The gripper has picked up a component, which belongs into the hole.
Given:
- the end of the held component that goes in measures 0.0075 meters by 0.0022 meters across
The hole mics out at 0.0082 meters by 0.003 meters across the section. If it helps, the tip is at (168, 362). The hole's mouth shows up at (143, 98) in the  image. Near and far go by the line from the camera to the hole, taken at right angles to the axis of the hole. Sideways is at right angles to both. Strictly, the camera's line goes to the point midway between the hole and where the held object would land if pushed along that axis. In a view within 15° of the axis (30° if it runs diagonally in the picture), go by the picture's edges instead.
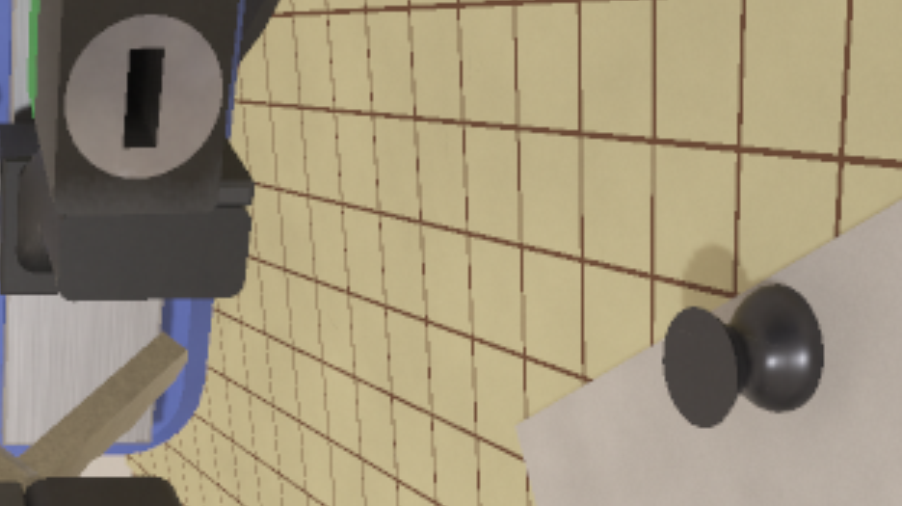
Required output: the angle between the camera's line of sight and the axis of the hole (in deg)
17
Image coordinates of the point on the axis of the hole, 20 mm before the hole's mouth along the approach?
(175, 171)
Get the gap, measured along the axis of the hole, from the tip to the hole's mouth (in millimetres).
30.3
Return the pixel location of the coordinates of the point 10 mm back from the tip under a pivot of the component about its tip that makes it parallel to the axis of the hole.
(187, 422)
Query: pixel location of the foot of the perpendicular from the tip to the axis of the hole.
(195, 216)
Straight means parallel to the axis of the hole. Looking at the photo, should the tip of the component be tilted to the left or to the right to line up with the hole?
To the left.
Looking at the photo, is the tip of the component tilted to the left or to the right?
To the right.
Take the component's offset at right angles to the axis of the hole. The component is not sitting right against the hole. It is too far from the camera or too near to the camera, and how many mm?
Too far from the camera, by 9.6 mm.
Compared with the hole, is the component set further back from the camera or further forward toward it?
Further back
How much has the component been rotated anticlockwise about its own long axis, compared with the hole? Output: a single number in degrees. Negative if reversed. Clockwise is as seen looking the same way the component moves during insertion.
-25
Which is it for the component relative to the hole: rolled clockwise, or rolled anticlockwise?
clockwise
